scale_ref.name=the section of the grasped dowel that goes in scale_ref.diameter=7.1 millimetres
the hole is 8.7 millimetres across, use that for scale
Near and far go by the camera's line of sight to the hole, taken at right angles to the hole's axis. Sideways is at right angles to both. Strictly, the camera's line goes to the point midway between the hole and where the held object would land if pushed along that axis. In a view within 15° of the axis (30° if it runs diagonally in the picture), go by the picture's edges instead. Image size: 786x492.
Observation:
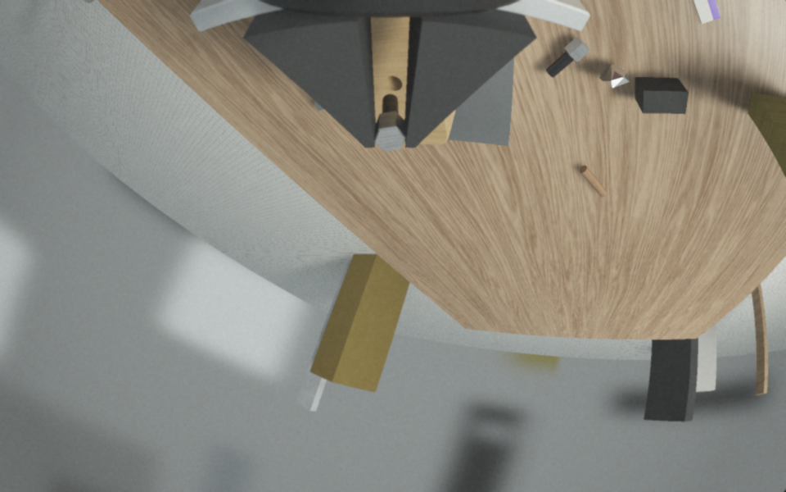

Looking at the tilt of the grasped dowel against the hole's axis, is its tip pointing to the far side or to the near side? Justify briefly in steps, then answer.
Tip at (390, 100)
30 mm back along its center line: (390, 137)
If it were straight, that would be at (367, 143)
The difference has a component of 12.7 px to the near side
At about 1.78 px/mm, that's 12.7 / 1.78 = 7.1 mm
Its back end leans asin(7.1 / 30) = 14° that way, so its tip points to the far side
So: far side
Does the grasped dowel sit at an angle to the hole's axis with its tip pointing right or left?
left
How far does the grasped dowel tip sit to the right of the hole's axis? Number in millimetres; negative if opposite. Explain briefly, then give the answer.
Tip at (390, 100), hole at (393, 83)
Gap along the axis ≈ 12.4 mm
Pushed straight in, it lands at (397, 86)
Its miss has a component of 5.1 px right
Scale that way ≈ 2.08 px/mm
Offset = 5.1 / 2.08 = 2.5 mm
So: 2.5
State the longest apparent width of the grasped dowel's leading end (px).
13 px
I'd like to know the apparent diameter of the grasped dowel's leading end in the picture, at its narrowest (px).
11 px
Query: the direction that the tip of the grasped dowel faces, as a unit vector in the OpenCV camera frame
[0.00, -0.84, 0.55]
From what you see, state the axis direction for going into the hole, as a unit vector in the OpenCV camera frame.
[0.29, -0.86, 0.41]
